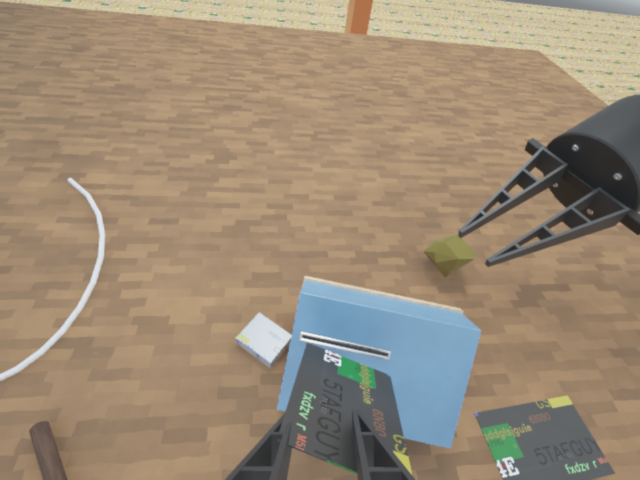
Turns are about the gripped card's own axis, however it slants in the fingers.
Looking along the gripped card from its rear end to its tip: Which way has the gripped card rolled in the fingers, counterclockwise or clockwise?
clockwise
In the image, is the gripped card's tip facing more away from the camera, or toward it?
away
